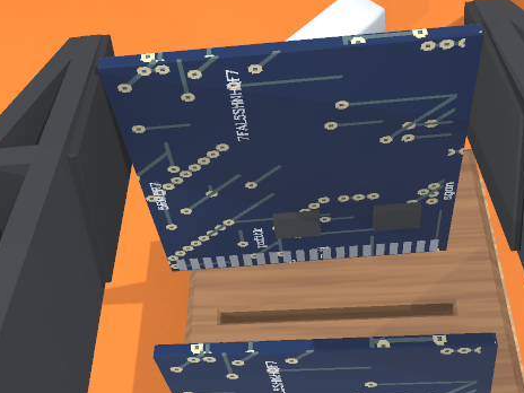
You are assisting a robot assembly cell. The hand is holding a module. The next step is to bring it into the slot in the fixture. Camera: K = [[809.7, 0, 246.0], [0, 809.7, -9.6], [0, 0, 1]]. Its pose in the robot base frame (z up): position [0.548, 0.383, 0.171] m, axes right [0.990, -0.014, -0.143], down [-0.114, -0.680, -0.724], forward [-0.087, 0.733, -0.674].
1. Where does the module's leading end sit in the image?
[307, 256]

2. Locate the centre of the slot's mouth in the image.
[335, 312]

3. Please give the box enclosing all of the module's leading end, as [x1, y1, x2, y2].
[173, 241, 444, 272]

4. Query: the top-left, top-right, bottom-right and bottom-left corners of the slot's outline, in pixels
[220, 311], [452, 301], [454, 312], [219, 322]

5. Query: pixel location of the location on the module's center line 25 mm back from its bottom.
[299, 169]

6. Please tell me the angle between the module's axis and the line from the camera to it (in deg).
26

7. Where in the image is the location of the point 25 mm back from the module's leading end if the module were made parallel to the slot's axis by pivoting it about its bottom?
[290, 161]

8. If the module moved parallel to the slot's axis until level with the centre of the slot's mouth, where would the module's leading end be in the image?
[322, 339]

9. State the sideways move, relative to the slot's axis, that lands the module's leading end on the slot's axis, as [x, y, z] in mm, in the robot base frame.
[2.6, 4.8, 0.0]

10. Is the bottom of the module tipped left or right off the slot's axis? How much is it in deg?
2 deg left

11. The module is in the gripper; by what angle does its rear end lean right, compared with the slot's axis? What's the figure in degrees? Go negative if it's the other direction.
2

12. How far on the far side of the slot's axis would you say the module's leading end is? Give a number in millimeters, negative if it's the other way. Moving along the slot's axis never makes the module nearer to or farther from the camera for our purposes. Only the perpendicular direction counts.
-4.6

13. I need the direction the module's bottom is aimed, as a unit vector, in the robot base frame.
[-0.05, 0.05, -1.00]

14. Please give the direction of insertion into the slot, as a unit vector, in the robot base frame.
[0.00, 0.00, -1.00]

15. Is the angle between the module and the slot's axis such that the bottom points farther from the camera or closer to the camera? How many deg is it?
3 deg farther

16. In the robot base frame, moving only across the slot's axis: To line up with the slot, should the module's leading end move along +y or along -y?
+y

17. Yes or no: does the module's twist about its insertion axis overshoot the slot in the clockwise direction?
No

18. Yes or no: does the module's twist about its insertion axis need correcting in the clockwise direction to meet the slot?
Yes

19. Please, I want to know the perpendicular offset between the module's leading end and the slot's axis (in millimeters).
5.5
